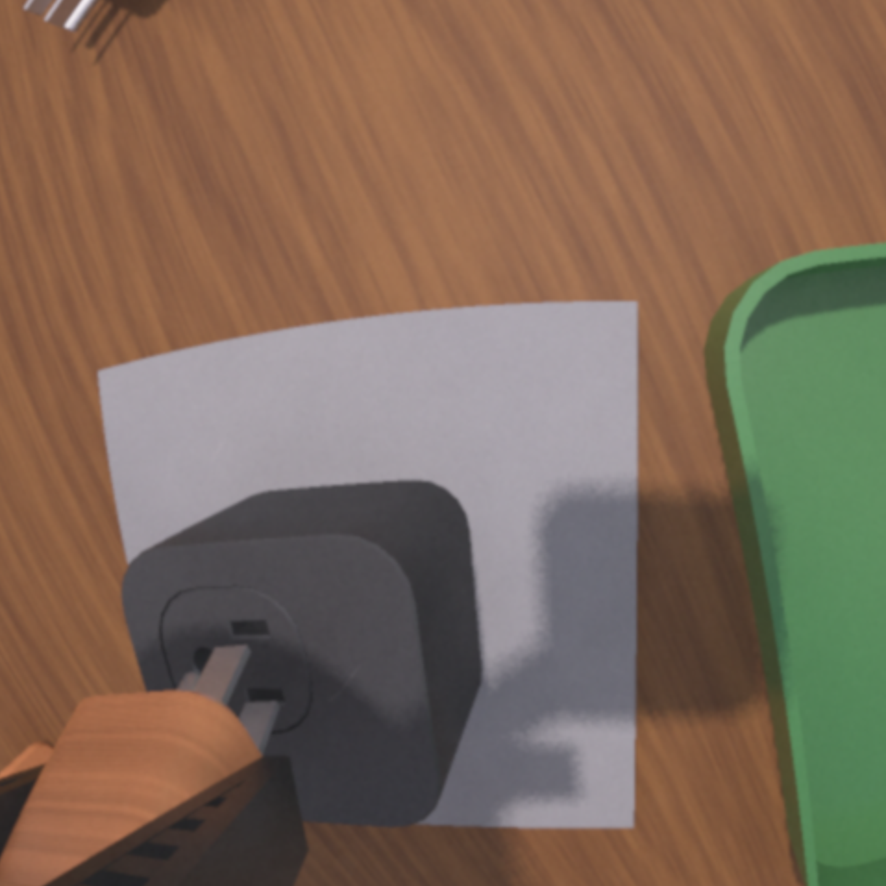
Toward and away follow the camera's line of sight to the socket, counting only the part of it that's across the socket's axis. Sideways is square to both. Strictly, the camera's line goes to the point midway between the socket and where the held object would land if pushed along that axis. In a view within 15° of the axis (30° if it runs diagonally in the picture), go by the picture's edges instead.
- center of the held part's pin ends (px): (223, 678)
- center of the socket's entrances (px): (232, 663)
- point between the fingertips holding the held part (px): (186, 798)
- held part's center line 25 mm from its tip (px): (171, 800)
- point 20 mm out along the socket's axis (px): (172, 722)
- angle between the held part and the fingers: 32°
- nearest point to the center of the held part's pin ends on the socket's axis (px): (219, 676)
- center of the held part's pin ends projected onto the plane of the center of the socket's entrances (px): (236, 666)
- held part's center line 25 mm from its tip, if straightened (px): (144, 760)
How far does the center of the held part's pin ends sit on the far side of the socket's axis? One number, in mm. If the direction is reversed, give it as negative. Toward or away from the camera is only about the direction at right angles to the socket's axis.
-0.4
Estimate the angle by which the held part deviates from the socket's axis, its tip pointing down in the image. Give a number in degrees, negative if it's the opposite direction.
-16
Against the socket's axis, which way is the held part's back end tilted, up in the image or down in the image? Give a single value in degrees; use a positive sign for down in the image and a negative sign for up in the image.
16
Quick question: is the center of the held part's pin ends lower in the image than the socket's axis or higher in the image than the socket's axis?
lower
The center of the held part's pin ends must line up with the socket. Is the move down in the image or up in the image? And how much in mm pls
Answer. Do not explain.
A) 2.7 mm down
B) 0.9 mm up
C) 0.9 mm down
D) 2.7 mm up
B
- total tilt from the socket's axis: 18°
